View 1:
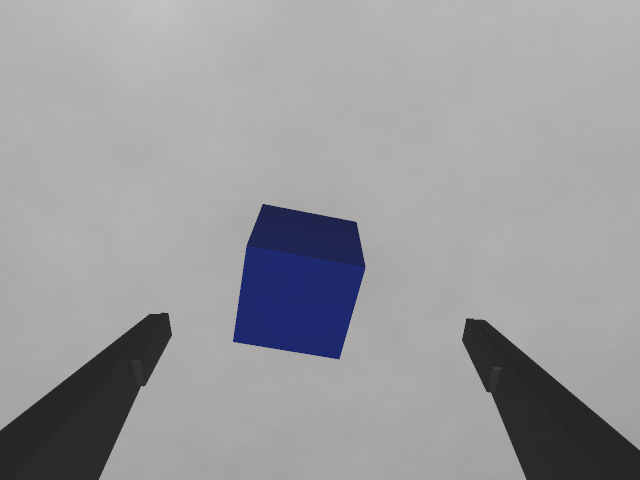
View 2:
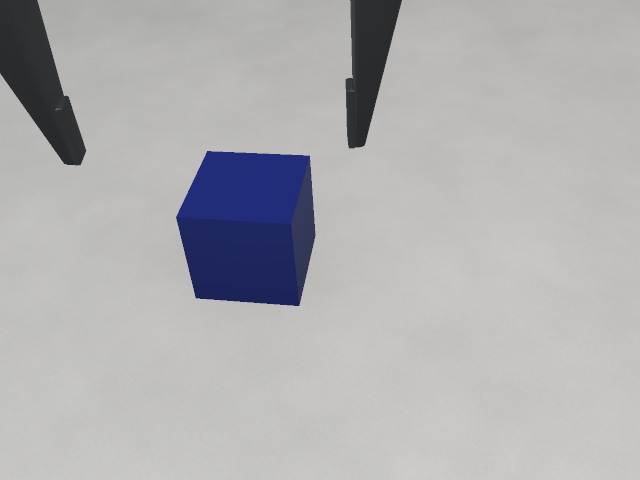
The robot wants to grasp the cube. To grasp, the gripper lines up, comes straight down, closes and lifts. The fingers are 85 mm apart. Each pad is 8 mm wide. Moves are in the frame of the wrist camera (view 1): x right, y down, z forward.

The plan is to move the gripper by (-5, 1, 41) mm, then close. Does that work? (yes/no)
yes

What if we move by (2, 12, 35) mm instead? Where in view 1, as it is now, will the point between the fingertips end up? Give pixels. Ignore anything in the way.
(322, 339)

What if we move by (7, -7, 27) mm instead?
(336, 290)

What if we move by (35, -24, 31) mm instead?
(414, 243)
